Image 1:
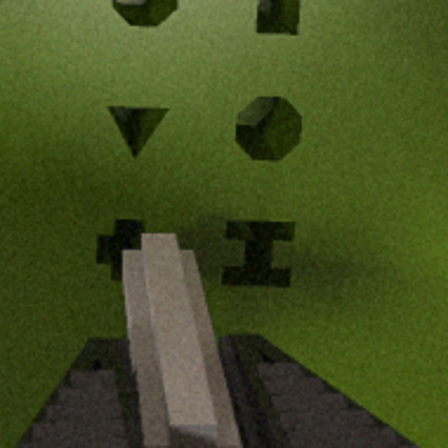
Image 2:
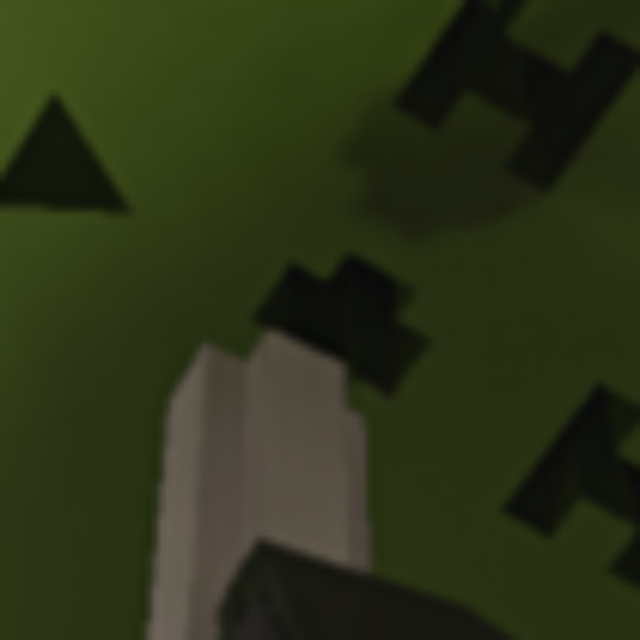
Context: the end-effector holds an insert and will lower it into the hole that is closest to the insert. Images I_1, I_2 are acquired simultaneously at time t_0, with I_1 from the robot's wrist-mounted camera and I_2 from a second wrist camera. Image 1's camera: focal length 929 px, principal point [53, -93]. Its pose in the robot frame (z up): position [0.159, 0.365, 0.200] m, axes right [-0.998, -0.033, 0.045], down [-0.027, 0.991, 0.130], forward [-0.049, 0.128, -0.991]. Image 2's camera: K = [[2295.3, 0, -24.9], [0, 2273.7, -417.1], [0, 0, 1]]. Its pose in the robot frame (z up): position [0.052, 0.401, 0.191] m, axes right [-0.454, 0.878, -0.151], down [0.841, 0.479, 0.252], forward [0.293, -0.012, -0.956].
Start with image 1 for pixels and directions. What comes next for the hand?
Swing the insert's tail end 4 degrees to the right, pivoting on its tip. Roll it 4 degrees clockwise, as seen from its tail end. Move the insert 4.1 mm to the left and 5.9 mm away from the viewer. Then slide it straight in.
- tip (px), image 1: [157, 265]
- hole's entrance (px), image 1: [129, 250]
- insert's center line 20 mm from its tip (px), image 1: [171, 343]
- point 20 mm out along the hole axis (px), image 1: [144, 311]
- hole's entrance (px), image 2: [341, 330]
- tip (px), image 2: [266, 409]
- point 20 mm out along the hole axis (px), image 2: [342, 503]
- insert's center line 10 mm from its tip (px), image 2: [263, 517]
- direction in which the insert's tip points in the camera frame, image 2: [0.14, -0.32, 0.94]
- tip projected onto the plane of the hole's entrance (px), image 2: [273, 264]
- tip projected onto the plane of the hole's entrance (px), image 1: [142, 215]
